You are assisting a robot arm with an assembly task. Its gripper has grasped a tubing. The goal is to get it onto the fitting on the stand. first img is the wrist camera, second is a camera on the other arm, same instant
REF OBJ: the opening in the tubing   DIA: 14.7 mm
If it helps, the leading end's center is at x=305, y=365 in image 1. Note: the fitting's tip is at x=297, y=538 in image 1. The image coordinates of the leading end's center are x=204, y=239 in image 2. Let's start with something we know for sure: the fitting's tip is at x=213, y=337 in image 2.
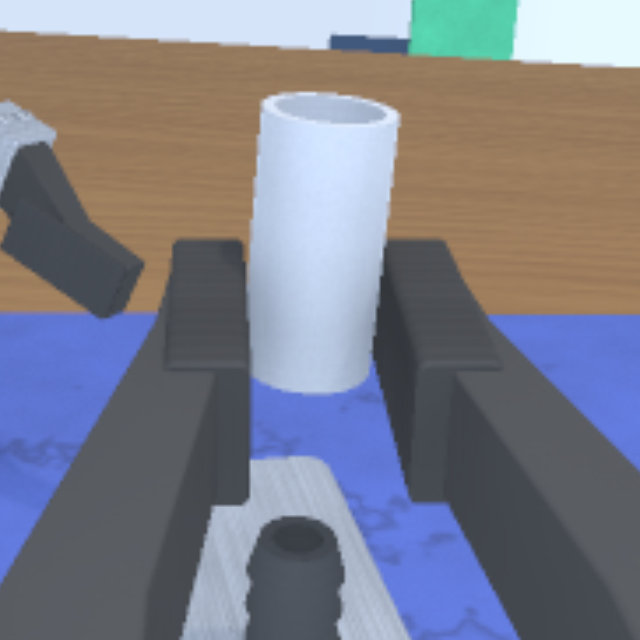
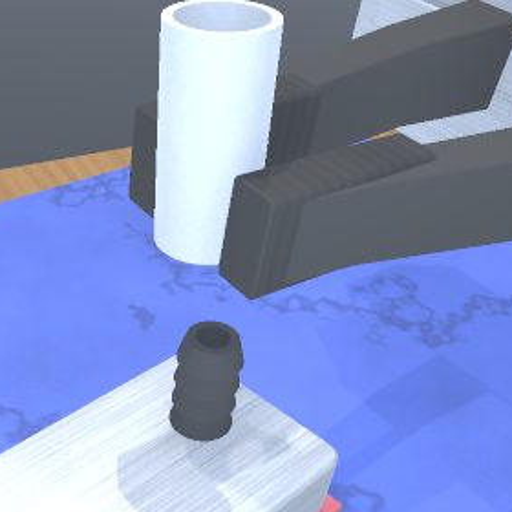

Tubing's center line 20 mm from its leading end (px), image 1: x=318, y=230
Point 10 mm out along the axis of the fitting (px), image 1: x=301, y=477
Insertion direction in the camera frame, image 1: [-0.04, 0.94, 0.34]
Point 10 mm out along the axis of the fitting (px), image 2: x=219, y=296
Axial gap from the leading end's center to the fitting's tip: 24 mm
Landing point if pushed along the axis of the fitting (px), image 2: x=190, y=345
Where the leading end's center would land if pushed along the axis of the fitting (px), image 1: x=296, y=514

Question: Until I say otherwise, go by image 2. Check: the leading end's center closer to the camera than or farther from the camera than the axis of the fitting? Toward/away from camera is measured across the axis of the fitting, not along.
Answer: Closer

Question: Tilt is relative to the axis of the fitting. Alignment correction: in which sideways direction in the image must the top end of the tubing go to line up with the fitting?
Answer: Right

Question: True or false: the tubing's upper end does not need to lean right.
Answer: false

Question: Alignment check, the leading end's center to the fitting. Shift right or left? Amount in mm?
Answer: 4 mm right
